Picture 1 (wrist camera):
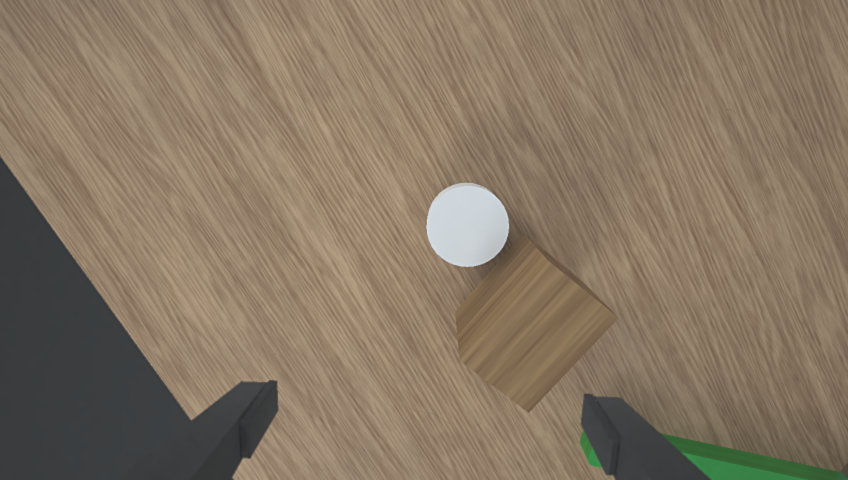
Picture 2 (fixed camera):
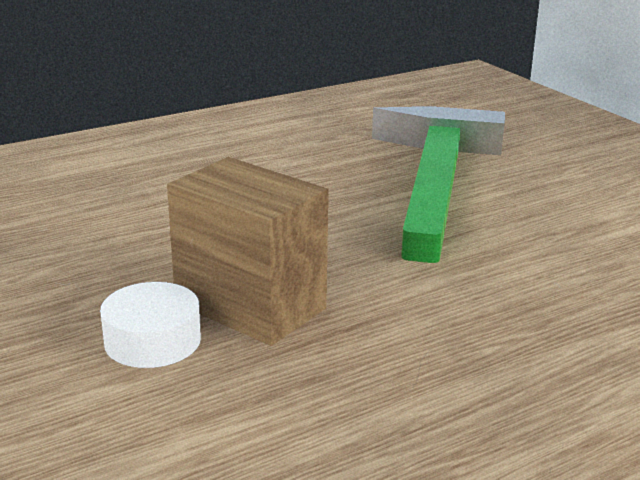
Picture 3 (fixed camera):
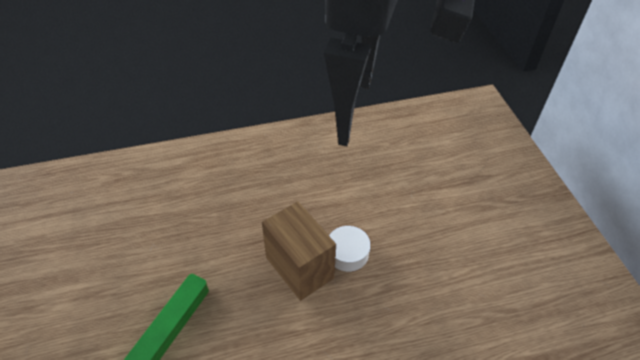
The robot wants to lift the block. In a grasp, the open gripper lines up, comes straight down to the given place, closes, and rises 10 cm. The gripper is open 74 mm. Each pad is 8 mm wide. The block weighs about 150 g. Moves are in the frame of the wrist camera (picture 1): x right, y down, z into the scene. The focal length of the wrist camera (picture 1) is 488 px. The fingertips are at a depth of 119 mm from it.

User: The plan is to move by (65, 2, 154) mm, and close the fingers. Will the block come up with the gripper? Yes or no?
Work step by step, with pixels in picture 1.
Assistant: Open fingertips: (475, 311) and (608, 316)
Their height above the table: 56 mm
Way in: clear.
The fingers overlap it by 17 mm from their tips.
Width at the pads: 65 mm
Once gripped, the pads press on it about 25° from head-on.
Weight: about 150 g
Center of mass: (525, 314), 9 mm horizontally from the middle of where it's gripped
The pads can hold that.
Answer: Yes

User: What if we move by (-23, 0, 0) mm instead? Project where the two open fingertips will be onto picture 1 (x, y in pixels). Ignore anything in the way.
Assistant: (183, 395) and (485, 408)

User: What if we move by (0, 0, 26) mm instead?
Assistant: (304, 367) and (553, 378)
